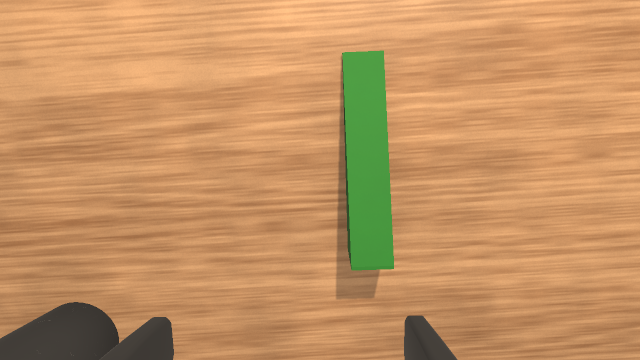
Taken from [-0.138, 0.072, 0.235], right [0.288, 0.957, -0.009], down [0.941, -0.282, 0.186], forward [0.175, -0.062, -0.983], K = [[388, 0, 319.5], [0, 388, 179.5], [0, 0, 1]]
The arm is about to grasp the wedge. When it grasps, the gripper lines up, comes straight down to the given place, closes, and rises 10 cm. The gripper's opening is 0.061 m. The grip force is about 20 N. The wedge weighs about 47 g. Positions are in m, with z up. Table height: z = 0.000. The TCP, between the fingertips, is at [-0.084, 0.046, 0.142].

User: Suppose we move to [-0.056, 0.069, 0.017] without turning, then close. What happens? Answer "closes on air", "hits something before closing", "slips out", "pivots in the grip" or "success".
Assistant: success
